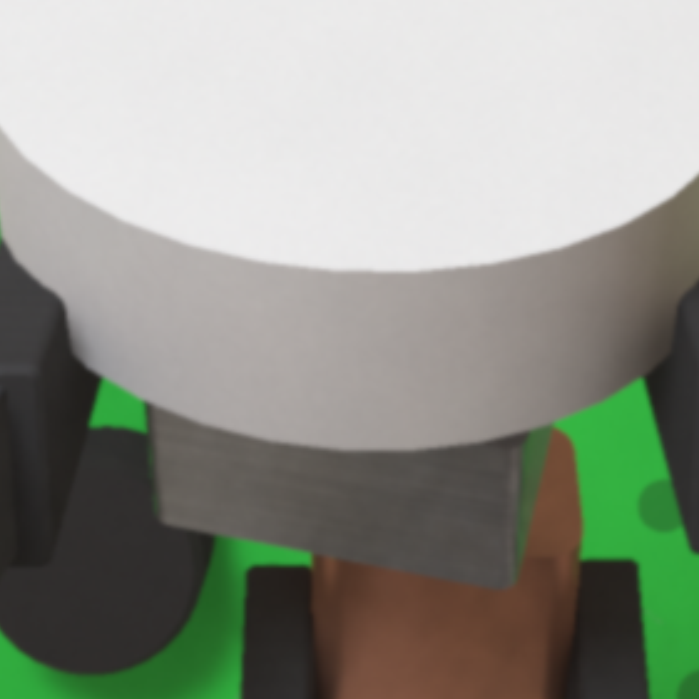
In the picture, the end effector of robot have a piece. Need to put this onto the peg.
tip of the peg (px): (446, 489)
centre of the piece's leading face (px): (363, 457)
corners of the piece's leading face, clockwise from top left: (231, 337), (560, 397), (514, 595), (149, 523)
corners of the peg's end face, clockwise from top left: (314, 426), (572, 423), (587, 556), (309, 561)
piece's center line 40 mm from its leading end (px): (361, 115)
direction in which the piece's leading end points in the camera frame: [-0.04, 0.82, 0.58]
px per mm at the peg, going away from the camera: 8.4
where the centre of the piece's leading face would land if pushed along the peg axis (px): (363, 530)
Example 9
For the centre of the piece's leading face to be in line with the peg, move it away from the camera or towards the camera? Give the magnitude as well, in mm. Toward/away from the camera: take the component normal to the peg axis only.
away, 4.8 mm
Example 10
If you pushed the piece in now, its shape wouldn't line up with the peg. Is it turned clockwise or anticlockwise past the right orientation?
It's turned clockwise past it.
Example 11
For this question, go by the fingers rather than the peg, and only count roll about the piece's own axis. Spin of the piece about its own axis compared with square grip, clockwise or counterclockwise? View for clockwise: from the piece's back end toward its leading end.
clockwise
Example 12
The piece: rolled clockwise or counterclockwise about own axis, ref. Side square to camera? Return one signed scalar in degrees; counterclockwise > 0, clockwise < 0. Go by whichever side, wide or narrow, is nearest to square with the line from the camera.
-15
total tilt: 0°
